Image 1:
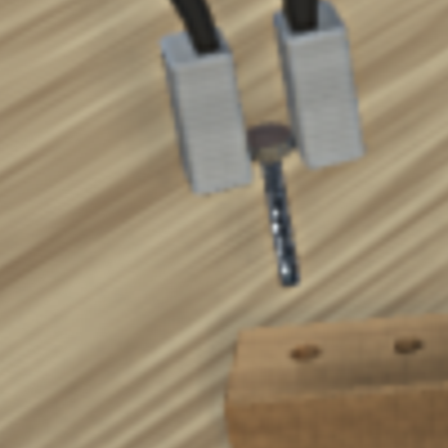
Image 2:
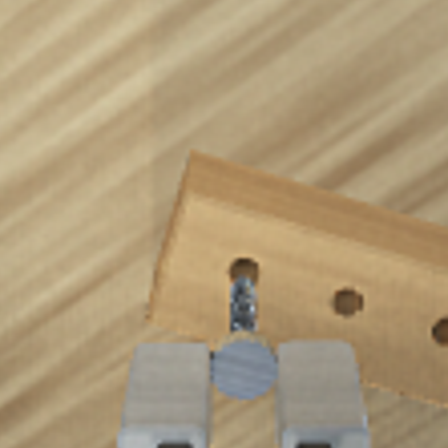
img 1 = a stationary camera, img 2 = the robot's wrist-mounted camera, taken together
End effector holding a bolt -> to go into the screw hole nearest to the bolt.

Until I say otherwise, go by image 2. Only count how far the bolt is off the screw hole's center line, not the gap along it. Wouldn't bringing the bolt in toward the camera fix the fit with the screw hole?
No
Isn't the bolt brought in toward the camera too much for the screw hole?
Yes
